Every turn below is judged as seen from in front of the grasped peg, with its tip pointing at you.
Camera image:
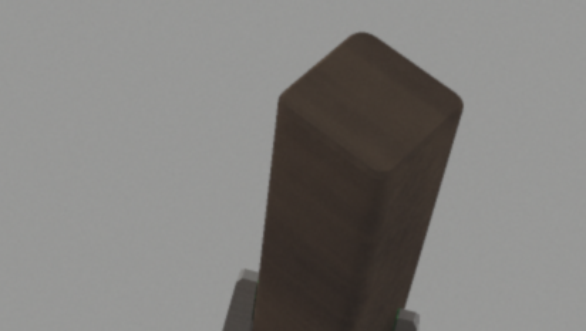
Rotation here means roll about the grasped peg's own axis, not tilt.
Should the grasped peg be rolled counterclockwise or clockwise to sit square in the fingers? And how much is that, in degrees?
26° counterclockwise
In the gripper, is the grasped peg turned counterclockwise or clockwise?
Clockwise
